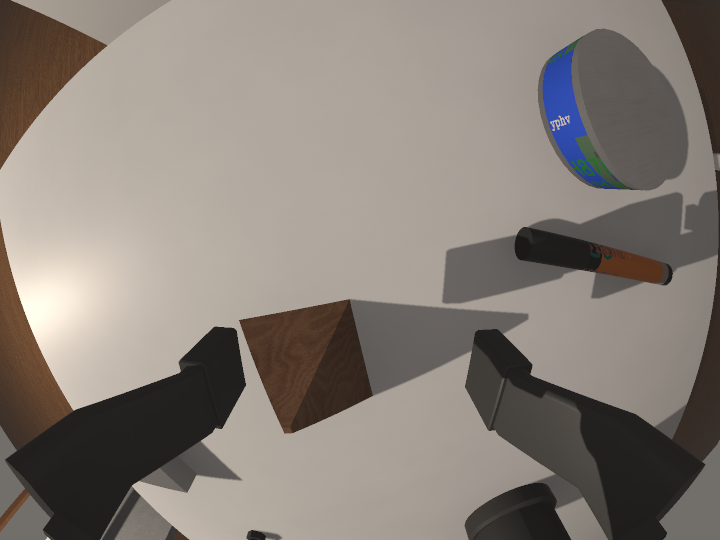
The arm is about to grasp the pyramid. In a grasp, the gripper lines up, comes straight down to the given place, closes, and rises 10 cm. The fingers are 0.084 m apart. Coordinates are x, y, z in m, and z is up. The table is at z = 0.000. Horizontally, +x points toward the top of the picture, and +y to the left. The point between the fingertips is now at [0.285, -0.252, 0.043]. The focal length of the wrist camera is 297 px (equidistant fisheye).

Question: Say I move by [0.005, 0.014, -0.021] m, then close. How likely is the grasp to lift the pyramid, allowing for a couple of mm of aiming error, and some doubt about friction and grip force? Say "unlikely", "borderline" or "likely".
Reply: unlikely
